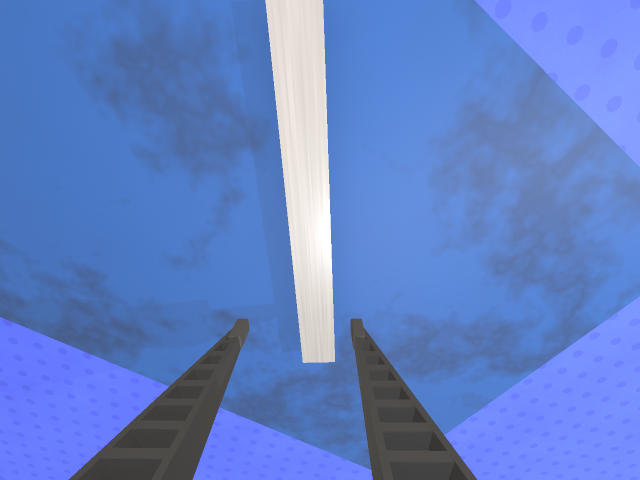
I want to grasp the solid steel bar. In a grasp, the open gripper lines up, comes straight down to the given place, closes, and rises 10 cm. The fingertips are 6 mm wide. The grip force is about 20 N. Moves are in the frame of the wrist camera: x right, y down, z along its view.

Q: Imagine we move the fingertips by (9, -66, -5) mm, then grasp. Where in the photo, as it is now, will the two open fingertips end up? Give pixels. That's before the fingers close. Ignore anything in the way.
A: (262, 207) and (367, 206)

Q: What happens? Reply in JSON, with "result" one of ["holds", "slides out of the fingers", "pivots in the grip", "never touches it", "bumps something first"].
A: {"result": "holds"}
